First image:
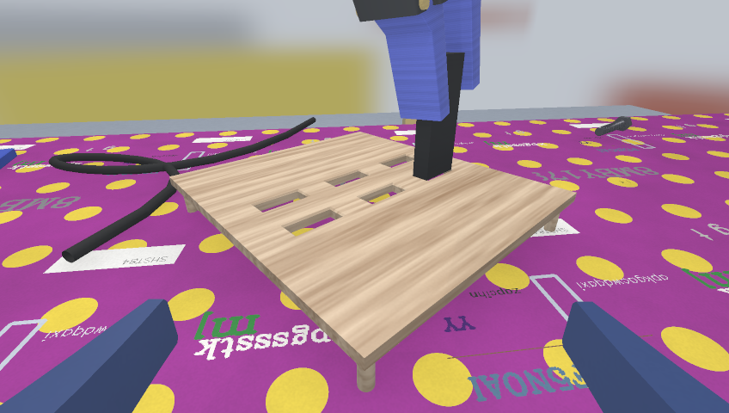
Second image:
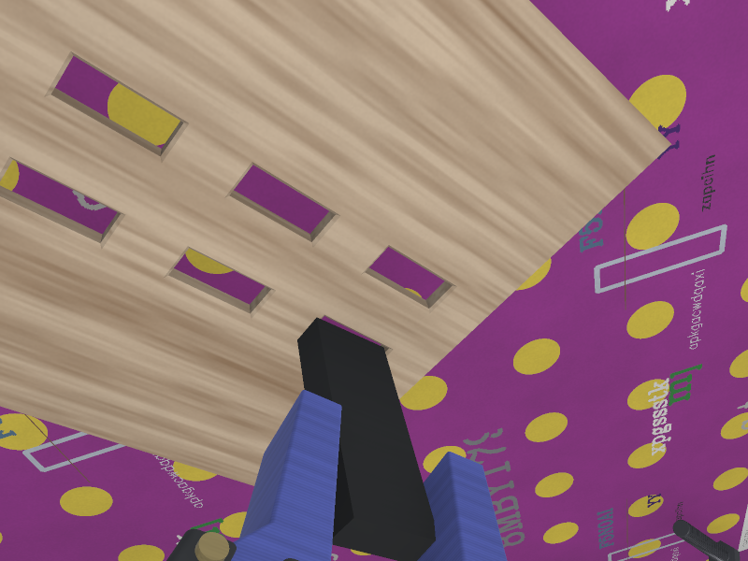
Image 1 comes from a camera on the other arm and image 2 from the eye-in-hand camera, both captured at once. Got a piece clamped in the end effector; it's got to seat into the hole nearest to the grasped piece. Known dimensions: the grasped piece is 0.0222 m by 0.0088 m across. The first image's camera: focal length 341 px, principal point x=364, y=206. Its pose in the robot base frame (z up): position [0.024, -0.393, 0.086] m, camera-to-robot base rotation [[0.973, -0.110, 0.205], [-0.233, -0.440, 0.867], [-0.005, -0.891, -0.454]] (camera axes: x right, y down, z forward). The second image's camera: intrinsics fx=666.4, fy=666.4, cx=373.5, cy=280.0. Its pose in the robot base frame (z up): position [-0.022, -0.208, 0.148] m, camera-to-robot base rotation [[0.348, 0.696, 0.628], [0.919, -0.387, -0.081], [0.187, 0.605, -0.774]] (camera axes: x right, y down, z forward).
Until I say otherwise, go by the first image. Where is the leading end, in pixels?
x=432, y=172

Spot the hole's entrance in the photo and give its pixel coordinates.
x=434, y=171

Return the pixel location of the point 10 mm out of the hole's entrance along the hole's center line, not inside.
x=436, y=153

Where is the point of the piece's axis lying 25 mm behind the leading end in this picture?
x=436, y=125

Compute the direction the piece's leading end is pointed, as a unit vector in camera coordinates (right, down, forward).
[0.00, 0.89, 0.45]

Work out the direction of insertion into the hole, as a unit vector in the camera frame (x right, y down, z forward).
[0.00, 0.89, 0.45]

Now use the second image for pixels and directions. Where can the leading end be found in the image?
x=341, y=343

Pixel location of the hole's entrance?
x=347, y=345

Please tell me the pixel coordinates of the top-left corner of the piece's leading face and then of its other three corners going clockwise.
x=316, y=317, x=383, y=347, x=364, y=368, x=297, y=340

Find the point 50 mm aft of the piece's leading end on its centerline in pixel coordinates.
x=377, y=508

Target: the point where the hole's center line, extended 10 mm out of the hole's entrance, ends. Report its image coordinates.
x=353, y=372

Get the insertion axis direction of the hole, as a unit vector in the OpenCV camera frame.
[-0.19, -0.61, 0.77]

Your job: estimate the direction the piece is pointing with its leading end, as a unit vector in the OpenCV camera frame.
[-0.19, -0.61, 0.77]

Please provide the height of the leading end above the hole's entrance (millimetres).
0.2 mm

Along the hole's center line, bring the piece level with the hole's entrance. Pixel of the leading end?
x=341, y=343

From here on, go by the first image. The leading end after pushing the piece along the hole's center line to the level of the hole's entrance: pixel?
x=432, y=172

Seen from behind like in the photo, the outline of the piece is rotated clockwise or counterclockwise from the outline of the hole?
counterclockwise

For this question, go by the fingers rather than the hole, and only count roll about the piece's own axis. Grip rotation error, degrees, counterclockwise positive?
-9°

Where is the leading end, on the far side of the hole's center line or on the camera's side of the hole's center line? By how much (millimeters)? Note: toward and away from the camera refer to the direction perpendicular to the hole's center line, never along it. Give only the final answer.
camera's side, 1.7 mm

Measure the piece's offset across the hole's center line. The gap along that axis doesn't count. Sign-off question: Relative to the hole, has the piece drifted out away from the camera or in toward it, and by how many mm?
In toward the camera, 1.7 mm

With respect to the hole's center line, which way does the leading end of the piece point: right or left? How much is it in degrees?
0°
